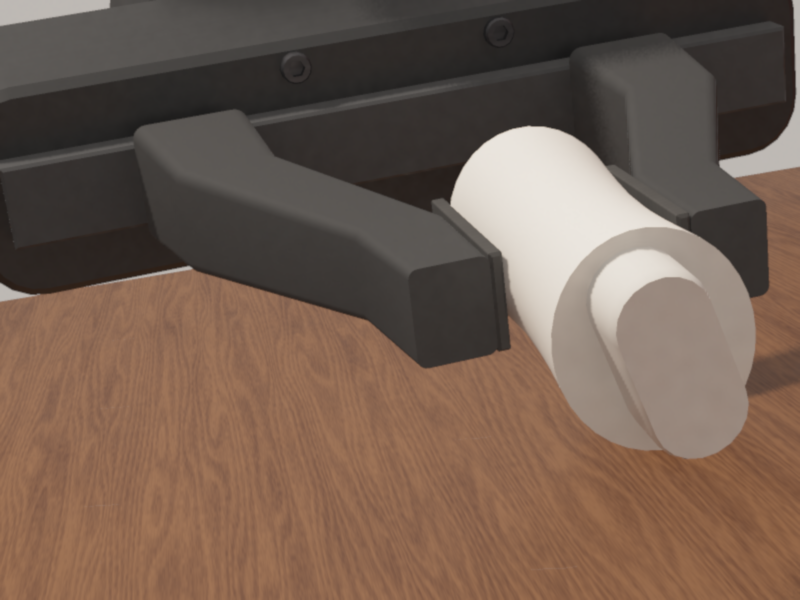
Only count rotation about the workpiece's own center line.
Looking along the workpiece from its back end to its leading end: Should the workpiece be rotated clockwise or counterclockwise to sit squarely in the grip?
Counterclockwise

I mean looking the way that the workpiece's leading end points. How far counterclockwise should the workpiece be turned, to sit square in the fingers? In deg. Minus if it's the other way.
+18

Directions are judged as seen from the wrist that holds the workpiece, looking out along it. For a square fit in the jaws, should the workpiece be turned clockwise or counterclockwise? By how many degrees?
Counterclockwise, 18 degrees

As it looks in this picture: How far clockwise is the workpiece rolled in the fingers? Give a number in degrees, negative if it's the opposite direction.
-18
